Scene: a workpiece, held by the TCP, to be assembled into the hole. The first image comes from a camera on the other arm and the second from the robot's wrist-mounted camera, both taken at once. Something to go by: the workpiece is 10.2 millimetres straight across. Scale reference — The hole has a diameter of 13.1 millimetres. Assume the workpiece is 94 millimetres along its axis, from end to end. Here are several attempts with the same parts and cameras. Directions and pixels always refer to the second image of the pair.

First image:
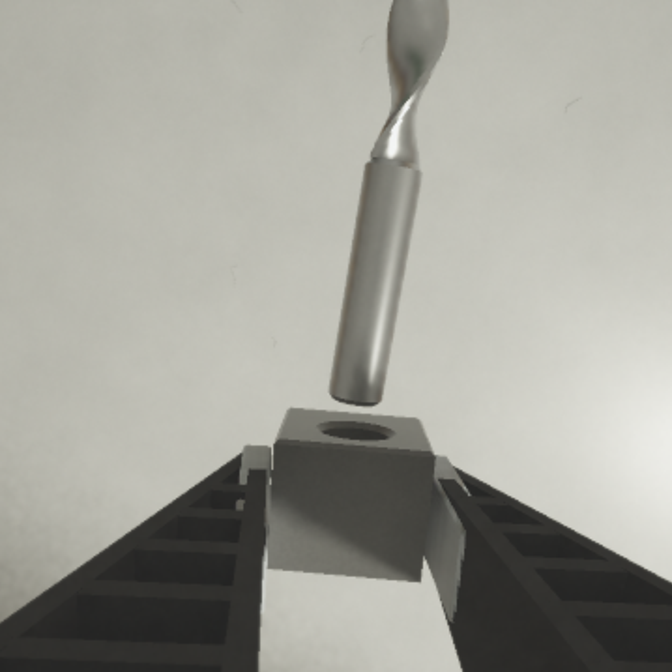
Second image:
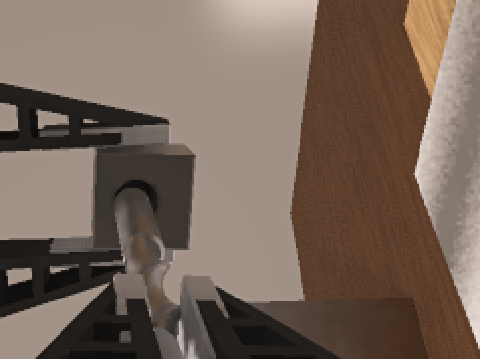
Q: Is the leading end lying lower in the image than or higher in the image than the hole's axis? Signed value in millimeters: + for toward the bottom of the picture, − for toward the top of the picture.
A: -0.9
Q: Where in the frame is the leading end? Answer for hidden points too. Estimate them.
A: (131, 204)

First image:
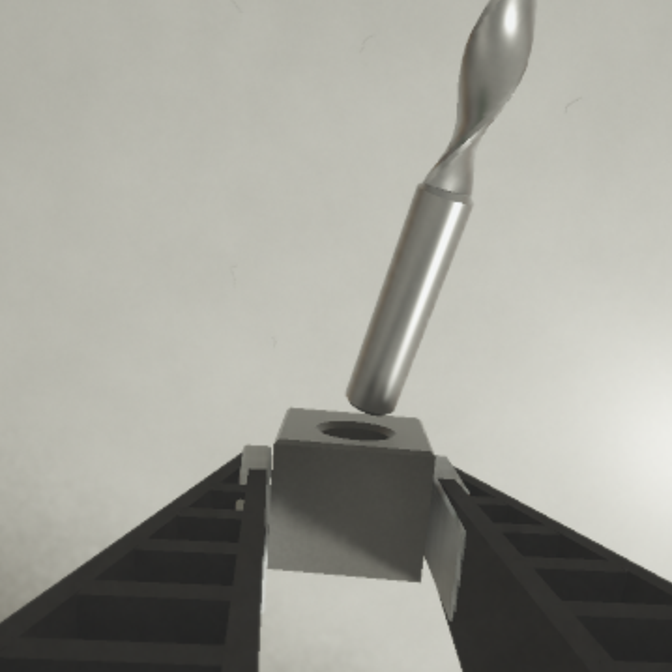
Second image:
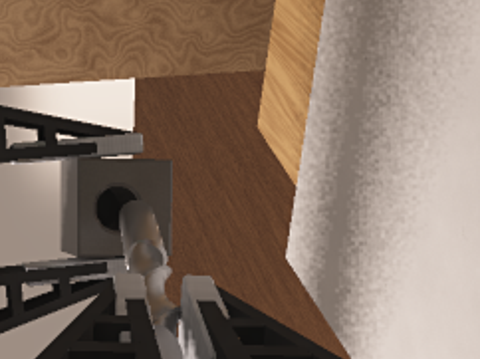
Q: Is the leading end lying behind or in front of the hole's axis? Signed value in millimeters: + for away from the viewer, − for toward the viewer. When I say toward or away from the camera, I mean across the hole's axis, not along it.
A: +4.4
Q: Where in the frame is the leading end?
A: (136, 216)

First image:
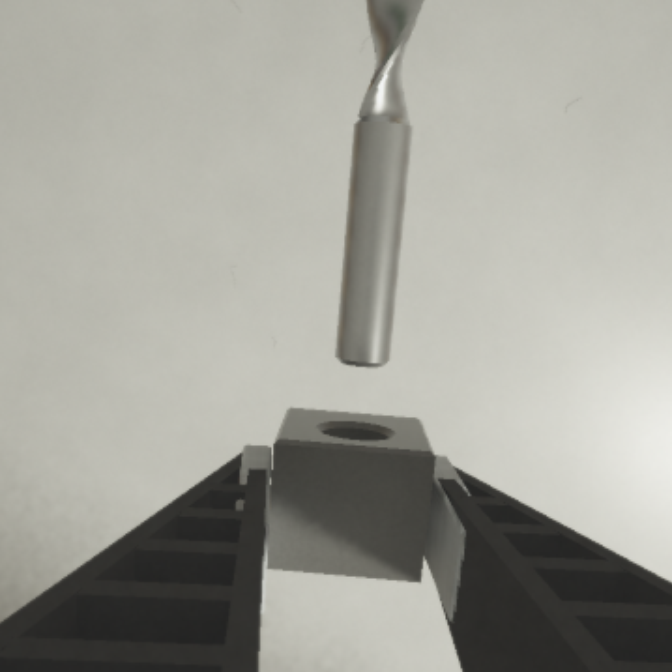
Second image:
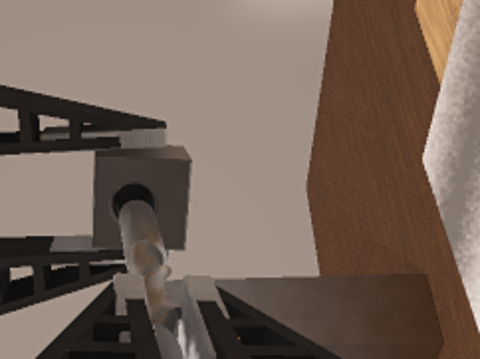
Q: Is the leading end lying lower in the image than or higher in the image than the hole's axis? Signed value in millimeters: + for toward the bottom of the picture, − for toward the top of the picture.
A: 0.0
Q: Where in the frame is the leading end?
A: (136, 216)
